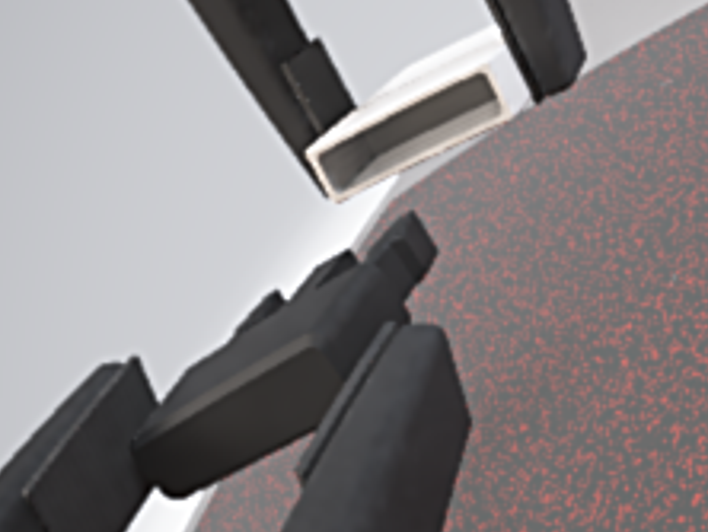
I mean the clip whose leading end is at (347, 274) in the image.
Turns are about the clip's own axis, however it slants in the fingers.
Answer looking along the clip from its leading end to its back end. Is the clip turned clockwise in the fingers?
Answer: yes
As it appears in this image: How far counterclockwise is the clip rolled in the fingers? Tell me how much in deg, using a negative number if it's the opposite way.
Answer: +19
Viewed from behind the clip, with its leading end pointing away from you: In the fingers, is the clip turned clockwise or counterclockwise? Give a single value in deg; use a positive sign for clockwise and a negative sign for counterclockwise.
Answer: -19
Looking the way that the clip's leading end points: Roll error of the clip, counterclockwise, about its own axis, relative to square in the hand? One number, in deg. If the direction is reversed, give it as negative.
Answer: +19
